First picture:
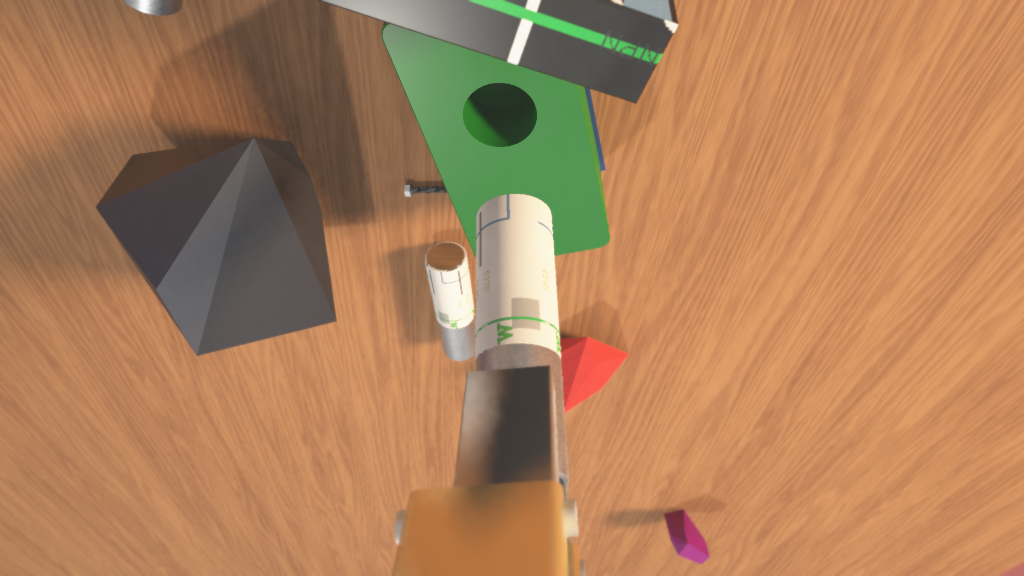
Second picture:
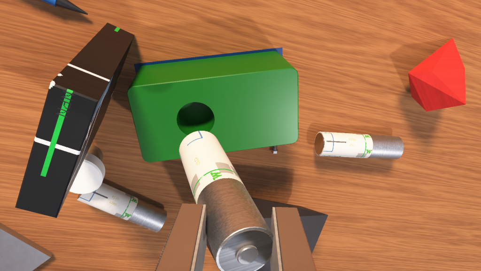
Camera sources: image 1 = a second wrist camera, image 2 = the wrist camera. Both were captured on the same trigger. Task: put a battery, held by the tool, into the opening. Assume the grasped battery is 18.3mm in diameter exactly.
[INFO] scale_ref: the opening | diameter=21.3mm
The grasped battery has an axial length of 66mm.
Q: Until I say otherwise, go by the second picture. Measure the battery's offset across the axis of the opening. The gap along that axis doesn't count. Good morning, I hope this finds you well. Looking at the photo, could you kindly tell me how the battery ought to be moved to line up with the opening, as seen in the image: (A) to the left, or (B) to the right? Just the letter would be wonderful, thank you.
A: A

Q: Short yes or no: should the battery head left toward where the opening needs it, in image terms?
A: Yes

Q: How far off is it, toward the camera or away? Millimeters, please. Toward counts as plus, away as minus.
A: +3.8 mm

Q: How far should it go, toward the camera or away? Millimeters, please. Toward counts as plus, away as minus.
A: -3.8 mm

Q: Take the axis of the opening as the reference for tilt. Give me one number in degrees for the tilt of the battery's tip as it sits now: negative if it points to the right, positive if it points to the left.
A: +11°

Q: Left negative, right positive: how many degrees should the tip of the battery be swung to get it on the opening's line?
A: 11°

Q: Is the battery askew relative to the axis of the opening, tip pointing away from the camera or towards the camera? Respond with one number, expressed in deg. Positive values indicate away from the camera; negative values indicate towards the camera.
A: 0
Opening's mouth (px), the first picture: (499, 116)
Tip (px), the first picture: (514, 216)
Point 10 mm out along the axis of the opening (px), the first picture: (499, 136)
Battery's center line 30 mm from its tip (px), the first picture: (517, 325)
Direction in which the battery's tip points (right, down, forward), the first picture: [-0.02, -0.85, 0.52]
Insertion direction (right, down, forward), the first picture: [0.00, -0.74, 0.68]
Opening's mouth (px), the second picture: (195, 119)
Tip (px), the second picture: (199, 148)
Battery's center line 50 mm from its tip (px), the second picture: (231, 219)
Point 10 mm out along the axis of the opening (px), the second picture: (195, 127)
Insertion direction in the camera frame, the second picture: [-0.13, -0.44, 0.89]
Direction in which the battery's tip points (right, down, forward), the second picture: [-0.31, -0.43, 0.85]
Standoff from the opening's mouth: 42.2 mm
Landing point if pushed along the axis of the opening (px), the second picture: (198, 113)
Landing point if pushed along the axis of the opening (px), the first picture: (513, 118)

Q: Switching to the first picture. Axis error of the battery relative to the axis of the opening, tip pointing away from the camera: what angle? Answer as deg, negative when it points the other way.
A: -11

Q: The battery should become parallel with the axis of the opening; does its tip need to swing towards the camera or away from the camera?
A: Away
